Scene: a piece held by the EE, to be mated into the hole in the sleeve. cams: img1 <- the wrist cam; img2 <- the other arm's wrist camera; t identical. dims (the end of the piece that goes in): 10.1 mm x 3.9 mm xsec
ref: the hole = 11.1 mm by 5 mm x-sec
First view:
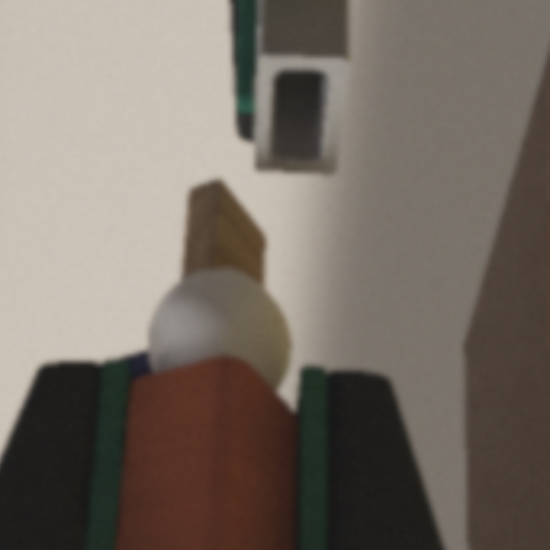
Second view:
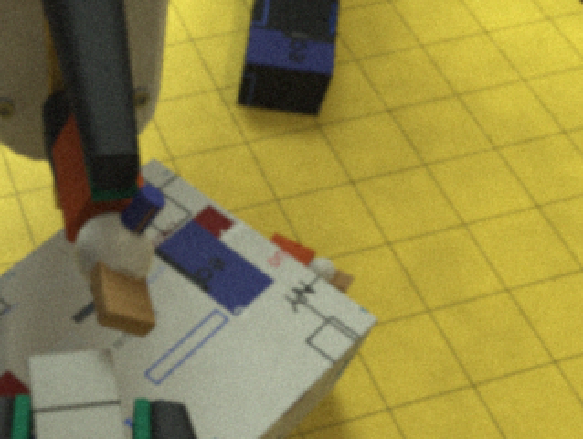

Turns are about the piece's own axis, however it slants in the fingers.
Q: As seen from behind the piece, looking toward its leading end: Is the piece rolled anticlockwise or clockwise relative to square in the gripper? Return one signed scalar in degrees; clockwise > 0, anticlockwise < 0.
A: -30

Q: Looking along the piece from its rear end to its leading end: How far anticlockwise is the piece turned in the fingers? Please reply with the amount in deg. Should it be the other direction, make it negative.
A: +30

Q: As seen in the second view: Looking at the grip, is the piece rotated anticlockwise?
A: no

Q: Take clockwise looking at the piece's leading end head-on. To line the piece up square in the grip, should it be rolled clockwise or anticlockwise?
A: anticlockwise
